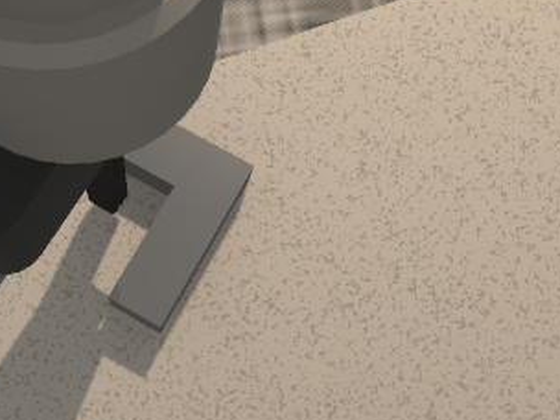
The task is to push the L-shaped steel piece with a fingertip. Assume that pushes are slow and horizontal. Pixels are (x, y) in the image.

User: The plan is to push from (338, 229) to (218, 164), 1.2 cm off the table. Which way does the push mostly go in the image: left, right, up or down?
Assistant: left

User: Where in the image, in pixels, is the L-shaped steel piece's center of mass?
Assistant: (174, 211)

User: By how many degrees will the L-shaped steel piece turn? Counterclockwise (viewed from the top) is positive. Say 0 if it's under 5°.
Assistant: 21
